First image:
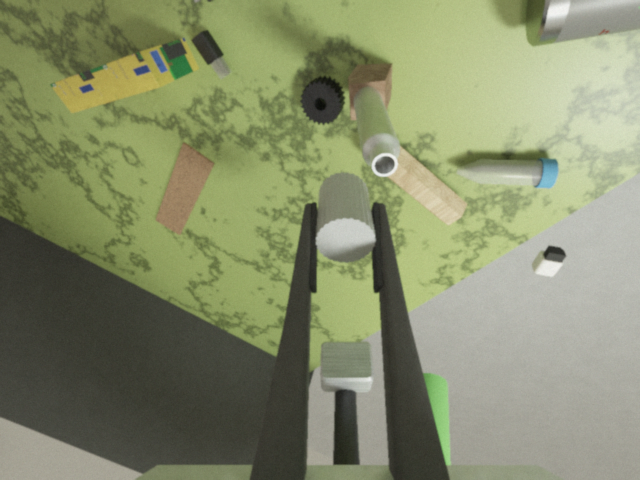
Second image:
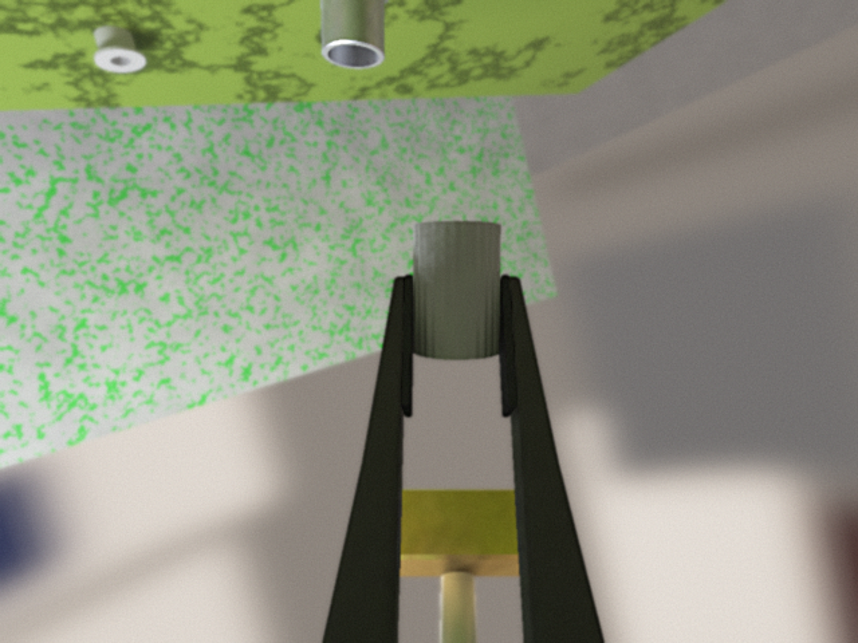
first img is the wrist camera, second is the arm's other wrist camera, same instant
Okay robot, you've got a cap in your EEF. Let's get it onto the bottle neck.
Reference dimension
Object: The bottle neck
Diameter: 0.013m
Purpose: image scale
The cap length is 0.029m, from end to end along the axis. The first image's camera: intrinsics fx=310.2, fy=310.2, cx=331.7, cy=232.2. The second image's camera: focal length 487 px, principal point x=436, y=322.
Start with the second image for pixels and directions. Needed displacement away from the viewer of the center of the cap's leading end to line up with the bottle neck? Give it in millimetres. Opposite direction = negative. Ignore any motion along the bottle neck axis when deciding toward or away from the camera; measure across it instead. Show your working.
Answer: The second image: leading end at x=456, y=225, bottle neck at x=353, y=56
The first image: leading end at x=343, y=193, bottle neck at x=384, y=165
Let g be the gap along the axis, d the offset away from the second image's camera, and s the offset to the right in the second image
s ≈ 22.2 mm
In the second image it looks 32.4 mm out along the axis: 0.93 g + 0.38 d - 0.04 s = 32.4
In the first image it looks 6.1 mm out along the axis: 0.49 g - 0.8 d - 0.34 s = 6.1
Solving: g = 34.2 mm, d = 3.9 mm
So: -3.9
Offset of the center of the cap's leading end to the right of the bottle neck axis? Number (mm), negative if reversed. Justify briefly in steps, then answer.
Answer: Leading end at x=456, y=225, bottle neck at x=353, y=56
Gap along the axis ≈ 34.4 mm
Pushed straight on, it lands at x=457, y=66
Its miss has a component of 103.7 px to the right
Scale that way ≈ 4.66 px/mm
Offset = 103.7 / 4.66 = 22.3 mm
So: 22.3
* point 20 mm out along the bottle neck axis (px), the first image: x=390, y=186
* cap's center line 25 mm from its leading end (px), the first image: x=345, y=233
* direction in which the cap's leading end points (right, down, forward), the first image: [0.00, -0.64, 0.76]
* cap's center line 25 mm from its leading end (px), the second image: x=456, y=333
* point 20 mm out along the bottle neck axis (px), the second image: x=355, y=154
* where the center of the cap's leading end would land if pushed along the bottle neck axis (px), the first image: x=341, y=155
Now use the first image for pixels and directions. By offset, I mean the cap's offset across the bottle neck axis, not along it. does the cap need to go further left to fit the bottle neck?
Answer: no
